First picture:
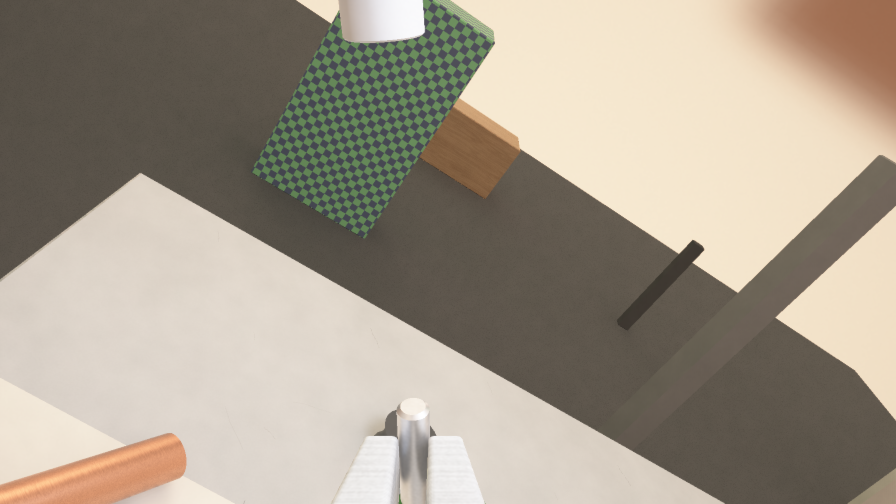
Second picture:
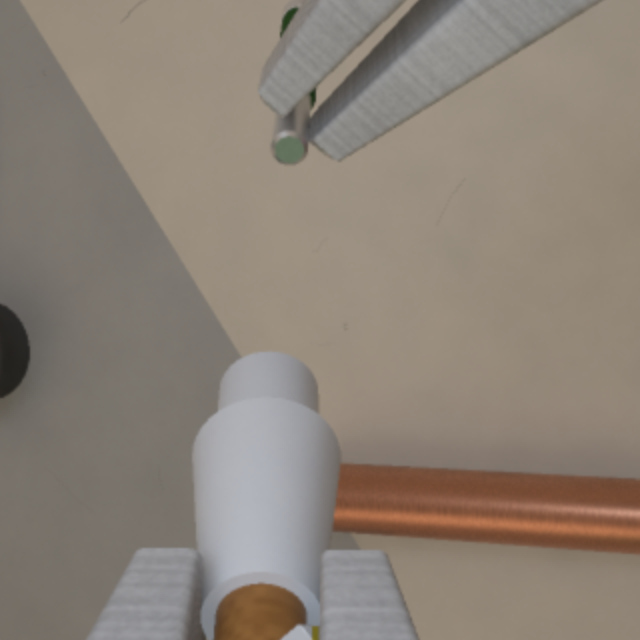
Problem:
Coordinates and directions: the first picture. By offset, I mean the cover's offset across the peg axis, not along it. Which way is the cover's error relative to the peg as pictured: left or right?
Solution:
Left
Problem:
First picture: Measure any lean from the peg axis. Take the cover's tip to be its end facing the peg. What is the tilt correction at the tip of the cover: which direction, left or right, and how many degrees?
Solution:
Left, 3.0°
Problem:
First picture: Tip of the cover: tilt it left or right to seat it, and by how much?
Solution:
Left by 3.0°
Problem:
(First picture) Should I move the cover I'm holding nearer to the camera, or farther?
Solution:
I should move it nearer.
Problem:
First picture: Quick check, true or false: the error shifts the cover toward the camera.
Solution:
False
